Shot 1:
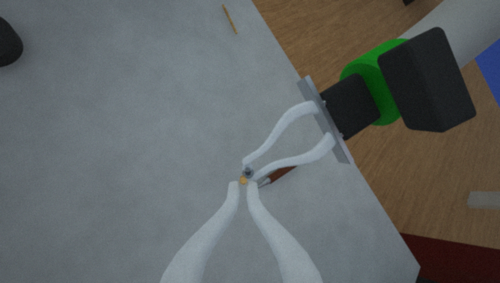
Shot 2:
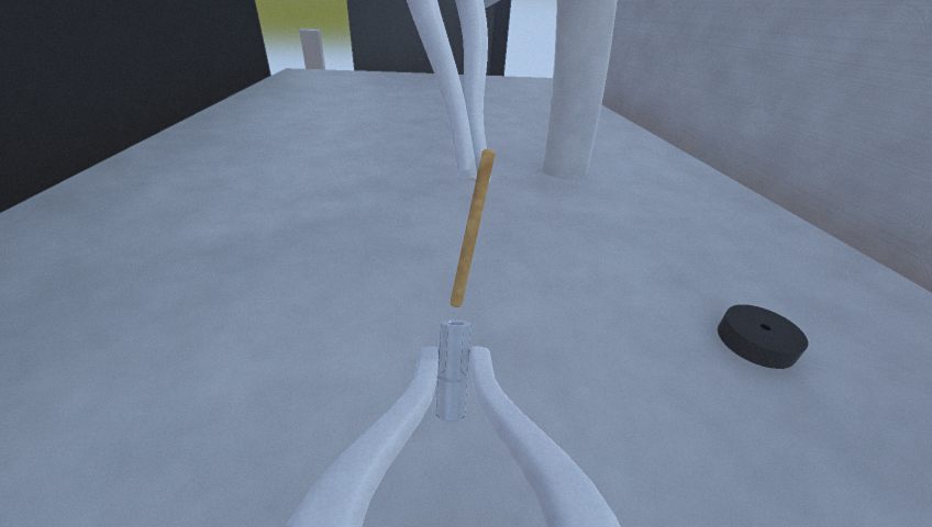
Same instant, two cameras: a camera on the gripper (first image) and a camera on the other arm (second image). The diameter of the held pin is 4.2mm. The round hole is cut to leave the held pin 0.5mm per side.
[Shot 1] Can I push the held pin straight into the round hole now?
Not yet. Tilt the held pin's tail end 10 degrees toward the bottom of the picture, pivoting on its leading end. Move the held pin 5 mm to the right and 3 mm toward the top of the picture. Then slide it straight in.
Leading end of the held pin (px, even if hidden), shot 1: [242, 177]
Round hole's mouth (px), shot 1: [248, 172]
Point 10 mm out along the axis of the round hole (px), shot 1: [248, 175]
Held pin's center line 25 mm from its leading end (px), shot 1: [242, 179]
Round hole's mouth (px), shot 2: [455, 323]
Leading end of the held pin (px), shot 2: [455, 306]
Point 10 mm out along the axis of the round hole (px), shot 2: [457, 292]
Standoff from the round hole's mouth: 5 mm
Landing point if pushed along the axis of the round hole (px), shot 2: [454, 319]
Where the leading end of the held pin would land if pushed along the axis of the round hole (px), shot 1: [242, 176]

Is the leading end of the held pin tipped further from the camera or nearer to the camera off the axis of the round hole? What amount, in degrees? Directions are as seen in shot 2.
6 degrees further

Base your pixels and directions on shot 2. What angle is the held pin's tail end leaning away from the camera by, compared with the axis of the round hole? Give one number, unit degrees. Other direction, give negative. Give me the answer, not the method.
-6
